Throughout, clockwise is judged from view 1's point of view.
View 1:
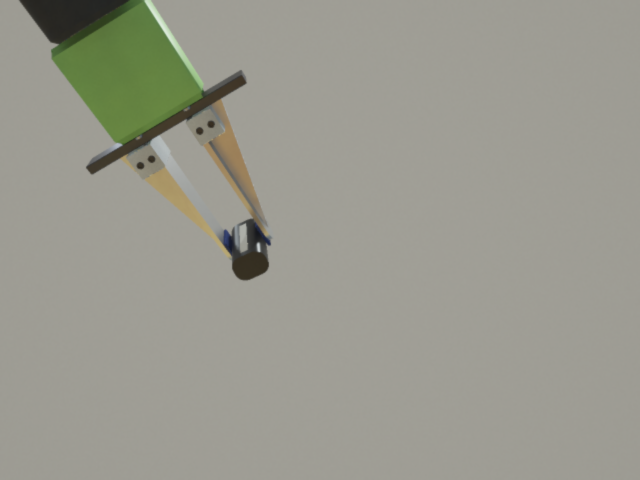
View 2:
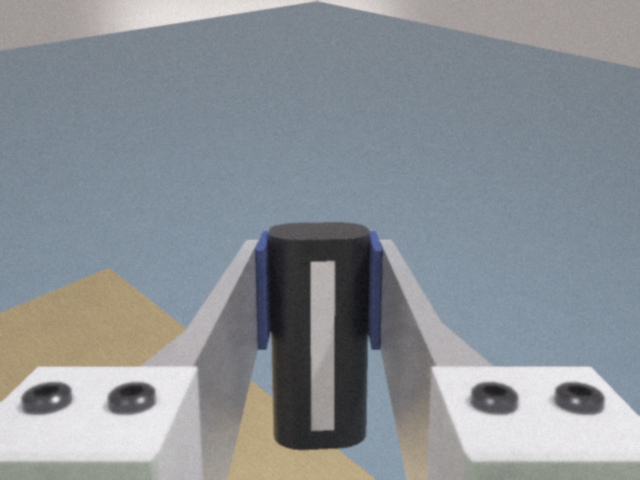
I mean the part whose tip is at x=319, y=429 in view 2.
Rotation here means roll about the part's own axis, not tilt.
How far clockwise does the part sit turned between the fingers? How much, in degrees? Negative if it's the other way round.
+5
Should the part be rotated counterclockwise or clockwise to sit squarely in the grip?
counterclockwise
